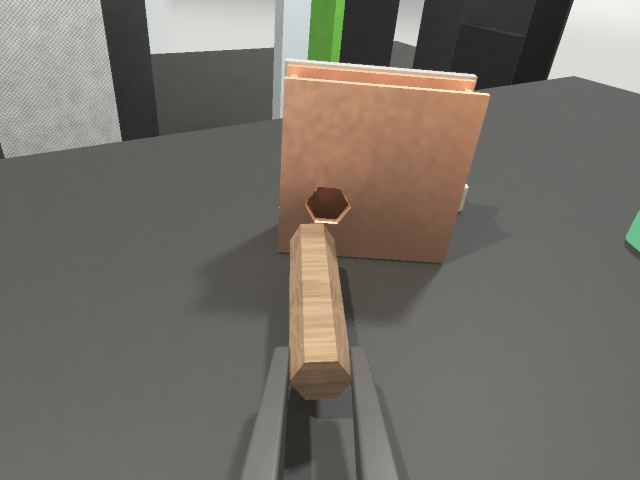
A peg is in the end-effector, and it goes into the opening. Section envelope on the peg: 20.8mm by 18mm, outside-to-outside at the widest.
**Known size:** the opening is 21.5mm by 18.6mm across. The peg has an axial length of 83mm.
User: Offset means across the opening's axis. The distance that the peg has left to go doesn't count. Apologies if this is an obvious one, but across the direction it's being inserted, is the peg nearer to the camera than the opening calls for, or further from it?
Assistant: further

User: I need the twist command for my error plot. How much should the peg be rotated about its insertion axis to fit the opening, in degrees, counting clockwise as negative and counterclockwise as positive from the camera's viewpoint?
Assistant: -5°

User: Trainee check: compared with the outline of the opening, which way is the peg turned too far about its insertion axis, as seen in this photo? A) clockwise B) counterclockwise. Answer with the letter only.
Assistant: B

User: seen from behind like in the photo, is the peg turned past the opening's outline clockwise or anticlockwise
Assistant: anticlockwise

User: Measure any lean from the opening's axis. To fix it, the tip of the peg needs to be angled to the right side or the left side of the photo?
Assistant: It needs to be angled to the right side.

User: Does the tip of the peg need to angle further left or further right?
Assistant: Further right

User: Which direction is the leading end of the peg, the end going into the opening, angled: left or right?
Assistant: left

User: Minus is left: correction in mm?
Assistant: 8 mm
